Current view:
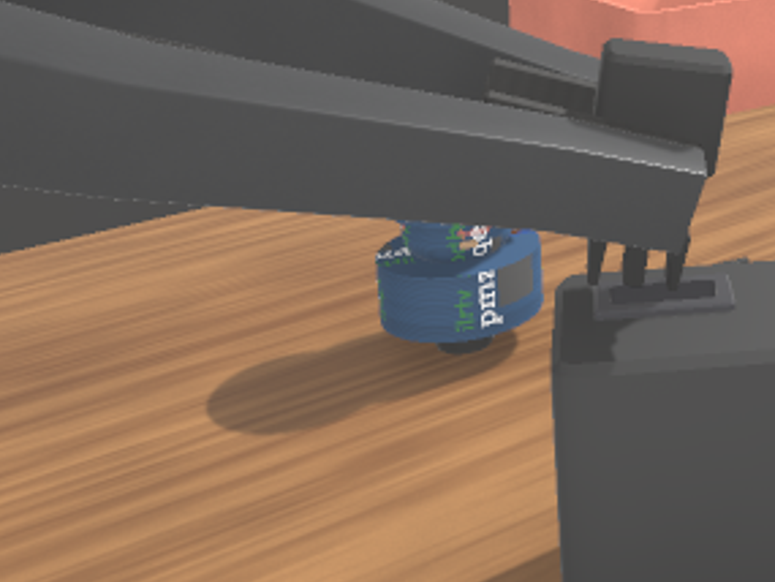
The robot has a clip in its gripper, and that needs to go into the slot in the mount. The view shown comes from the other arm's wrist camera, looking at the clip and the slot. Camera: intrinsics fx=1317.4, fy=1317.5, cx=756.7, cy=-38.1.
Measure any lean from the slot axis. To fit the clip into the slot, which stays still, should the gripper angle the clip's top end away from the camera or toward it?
Angle the top end 7 degrees away from the camera.

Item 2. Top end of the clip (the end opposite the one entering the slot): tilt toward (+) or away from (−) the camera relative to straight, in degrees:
7°

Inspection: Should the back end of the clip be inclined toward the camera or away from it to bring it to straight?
The back end should be inclined 7° away from the camera.

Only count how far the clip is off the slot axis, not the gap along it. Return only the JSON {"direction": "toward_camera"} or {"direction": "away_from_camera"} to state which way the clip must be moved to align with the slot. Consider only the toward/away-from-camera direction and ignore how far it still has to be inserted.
{"direction": "toward_camera"}

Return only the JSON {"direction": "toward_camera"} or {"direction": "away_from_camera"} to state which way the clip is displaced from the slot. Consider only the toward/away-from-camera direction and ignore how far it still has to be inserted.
{"direction": "away_from_camera"}

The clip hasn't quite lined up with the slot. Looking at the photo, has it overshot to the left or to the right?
It has overshot to the left.

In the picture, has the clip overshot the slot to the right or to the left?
It has overshot to the left.

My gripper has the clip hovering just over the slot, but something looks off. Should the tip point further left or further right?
Further right.

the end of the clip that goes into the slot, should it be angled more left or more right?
right

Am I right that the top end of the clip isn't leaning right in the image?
No
